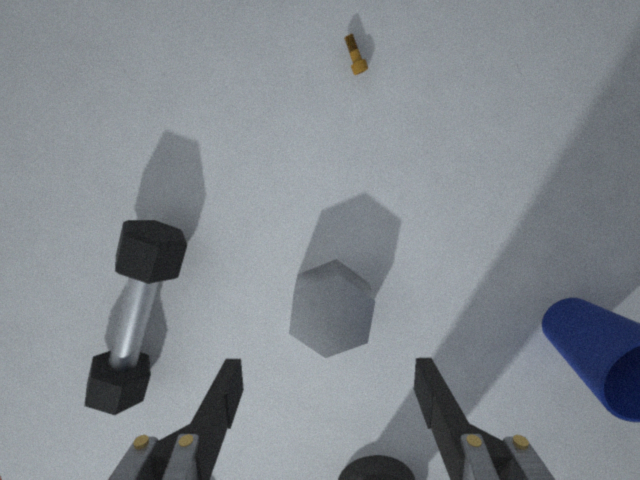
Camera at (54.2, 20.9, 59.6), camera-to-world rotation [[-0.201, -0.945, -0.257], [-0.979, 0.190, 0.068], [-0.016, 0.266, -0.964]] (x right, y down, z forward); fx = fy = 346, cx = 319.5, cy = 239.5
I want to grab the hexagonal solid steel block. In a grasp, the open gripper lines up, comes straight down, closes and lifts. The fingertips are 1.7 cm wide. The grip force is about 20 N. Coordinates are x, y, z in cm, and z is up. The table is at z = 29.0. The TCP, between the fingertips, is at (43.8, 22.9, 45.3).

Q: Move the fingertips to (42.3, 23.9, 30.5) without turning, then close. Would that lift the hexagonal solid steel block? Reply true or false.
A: false

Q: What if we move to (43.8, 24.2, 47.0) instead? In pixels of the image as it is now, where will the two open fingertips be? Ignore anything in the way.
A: (203, 404) and (393, 404)

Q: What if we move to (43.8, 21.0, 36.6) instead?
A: (296, 292) and (410, 291)

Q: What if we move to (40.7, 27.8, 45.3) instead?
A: (165, 441) and (325, 441)

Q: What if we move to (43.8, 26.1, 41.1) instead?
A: (206, 338) and (342, 337)
